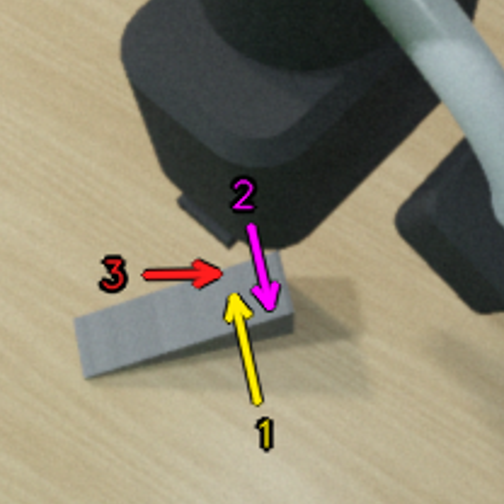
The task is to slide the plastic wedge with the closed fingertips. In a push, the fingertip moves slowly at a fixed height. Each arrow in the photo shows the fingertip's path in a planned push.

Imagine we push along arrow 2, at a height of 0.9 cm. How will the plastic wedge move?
It slides, and turns clockwise by about 30° (seen from above).
